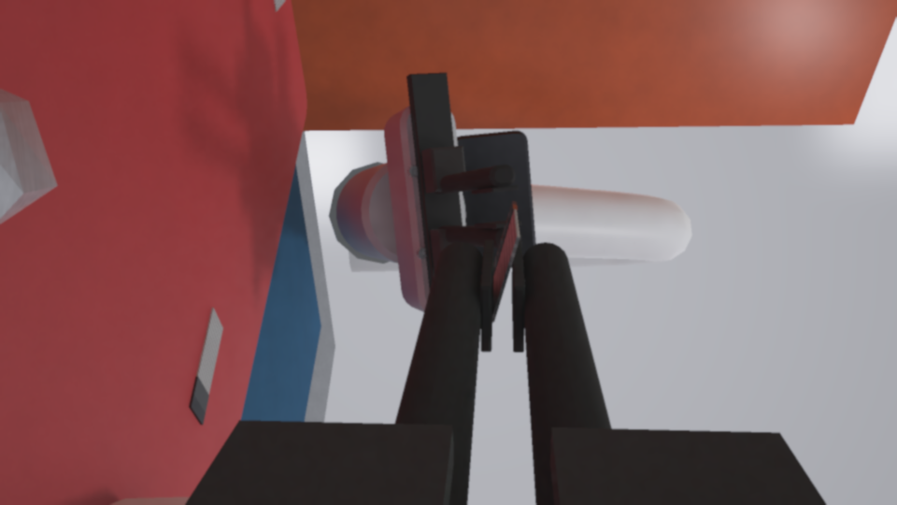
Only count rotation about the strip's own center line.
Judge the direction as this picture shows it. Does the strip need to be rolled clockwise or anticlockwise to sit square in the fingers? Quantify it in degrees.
16° anticlockwise
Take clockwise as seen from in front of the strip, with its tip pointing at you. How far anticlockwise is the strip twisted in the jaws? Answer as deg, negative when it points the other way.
16
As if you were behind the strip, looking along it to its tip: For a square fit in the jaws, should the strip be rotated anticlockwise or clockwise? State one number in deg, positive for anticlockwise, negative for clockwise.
16
